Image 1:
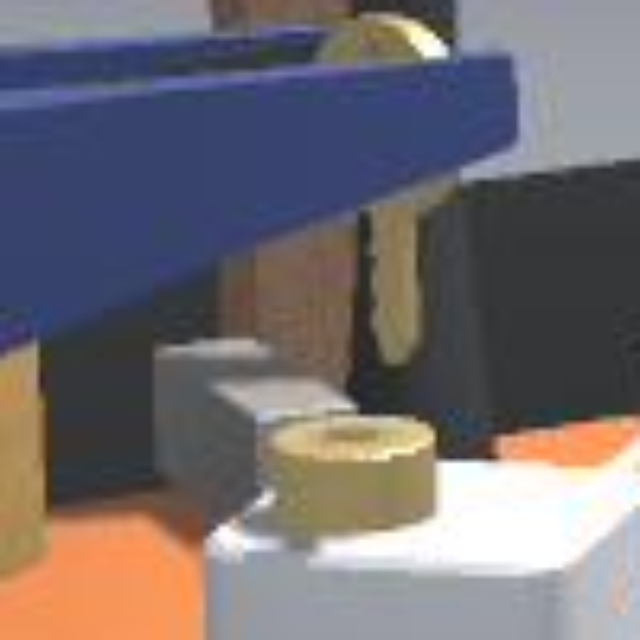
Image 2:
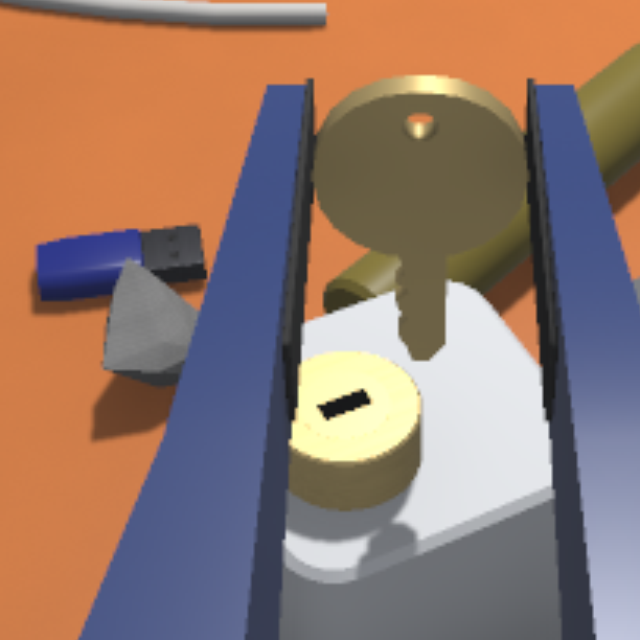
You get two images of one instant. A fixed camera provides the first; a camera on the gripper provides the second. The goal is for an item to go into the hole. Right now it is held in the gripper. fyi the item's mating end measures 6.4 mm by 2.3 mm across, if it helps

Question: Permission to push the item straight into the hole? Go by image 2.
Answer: No. Roll the item 28° anticlockwise, as seen from its rear end. Move the item 10.2 mm to the left and 1.9 mm away from the viewer. Then push it straight in.
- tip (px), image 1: [395, 361]
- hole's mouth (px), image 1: [352, 435]
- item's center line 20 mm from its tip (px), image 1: [390, 204]
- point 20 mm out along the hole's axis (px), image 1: [347, 280]
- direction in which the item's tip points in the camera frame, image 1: [0.03, 0.99, 0.12]
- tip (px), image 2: [420, 354]
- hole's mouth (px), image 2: [344, 404]
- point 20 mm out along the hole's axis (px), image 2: [339, 299]
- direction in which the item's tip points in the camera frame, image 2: [0.00, 0.78, 0.62]
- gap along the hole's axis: 11.4 mm
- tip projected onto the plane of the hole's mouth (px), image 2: [420, 413]
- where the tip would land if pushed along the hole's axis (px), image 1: [399, 450]
